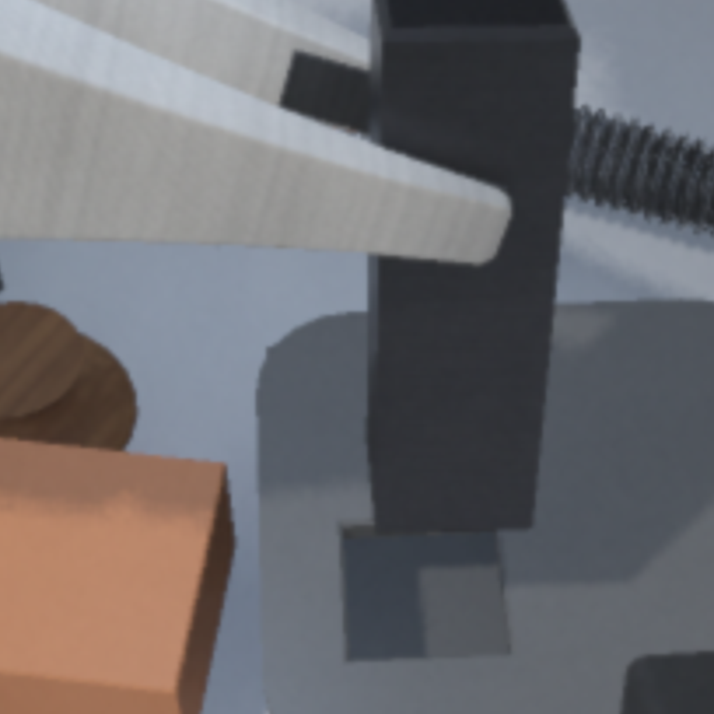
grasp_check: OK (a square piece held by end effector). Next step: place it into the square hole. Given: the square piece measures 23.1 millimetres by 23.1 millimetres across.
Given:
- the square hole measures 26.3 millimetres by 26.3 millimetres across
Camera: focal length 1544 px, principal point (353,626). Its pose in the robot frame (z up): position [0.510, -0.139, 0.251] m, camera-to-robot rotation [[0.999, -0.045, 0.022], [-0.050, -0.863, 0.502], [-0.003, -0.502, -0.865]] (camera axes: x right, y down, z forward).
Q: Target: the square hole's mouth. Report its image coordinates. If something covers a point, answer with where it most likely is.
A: (425,585)
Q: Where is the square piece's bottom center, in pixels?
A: (446,490)
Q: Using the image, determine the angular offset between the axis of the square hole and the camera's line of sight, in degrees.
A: 32°
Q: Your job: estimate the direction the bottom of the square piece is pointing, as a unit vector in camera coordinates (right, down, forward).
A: [0.00, 0.75, 0.66]
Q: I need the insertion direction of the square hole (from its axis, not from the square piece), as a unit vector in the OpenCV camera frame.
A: [0.00, 0.50, 0.86]
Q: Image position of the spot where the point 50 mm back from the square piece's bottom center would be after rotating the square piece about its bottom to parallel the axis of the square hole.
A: (466,256)
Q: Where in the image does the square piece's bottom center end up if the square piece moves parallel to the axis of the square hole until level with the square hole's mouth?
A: (438,584)
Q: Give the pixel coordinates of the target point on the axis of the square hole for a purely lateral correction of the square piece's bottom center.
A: (431,491)
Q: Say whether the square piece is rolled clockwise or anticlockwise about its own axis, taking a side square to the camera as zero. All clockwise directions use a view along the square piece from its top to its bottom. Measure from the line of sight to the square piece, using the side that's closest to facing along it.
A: anticlockwise
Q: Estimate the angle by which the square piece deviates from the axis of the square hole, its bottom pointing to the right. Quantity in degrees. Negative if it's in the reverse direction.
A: 1
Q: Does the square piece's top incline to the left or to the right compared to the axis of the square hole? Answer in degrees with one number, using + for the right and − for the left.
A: -1
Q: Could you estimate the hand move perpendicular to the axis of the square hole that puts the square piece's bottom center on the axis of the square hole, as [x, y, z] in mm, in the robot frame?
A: [-2.2, -0.2, 0.0]
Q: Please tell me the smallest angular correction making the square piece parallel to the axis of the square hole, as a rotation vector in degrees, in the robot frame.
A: [18, -1, 0]
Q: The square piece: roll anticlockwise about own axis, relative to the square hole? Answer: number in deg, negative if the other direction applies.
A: 0
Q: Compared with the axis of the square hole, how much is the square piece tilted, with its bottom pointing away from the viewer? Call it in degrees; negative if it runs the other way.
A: -18
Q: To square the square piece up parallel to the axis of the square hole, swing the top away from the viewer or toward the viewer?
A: toward
